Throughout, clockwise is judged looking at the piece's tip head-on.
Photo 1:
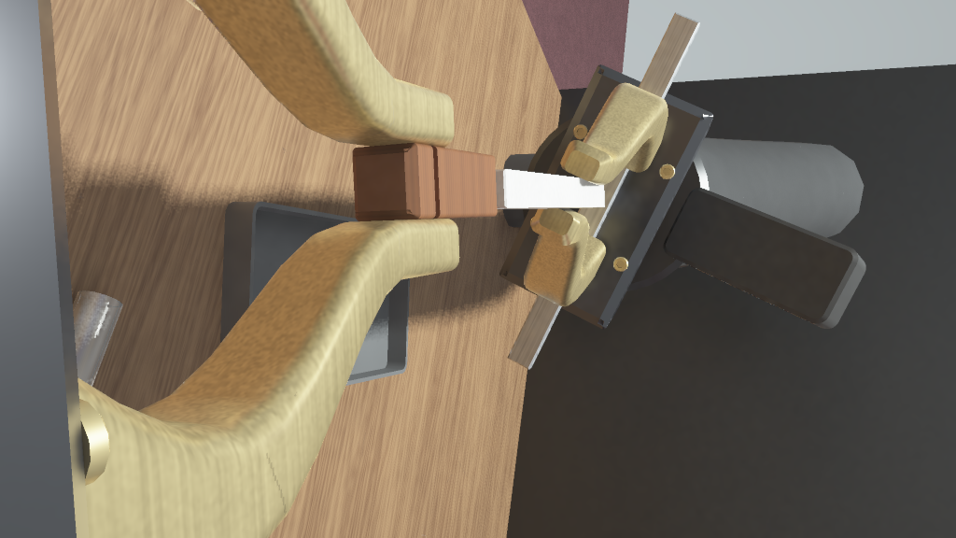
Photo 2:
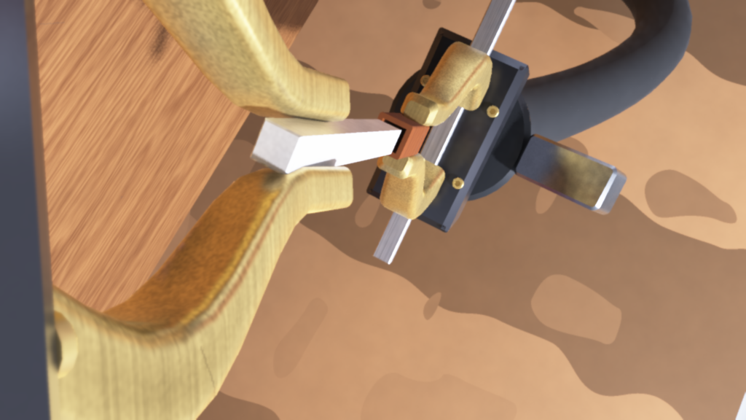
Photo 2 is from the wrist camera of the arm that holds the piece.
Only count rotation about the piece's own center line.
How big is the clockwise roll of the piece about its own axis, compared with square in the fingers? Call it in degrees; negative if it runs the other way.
-28
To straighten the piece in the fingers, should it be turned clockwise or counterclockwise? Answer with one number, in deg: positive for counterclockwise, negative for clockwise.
-28
